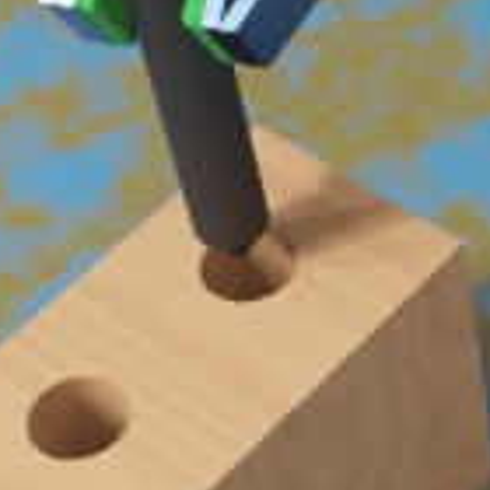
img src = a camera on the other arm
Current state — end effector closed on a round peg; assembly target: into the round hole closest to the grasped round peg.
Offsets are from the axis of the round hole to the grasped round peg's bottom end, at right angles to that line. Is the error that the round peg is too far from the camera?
Yes
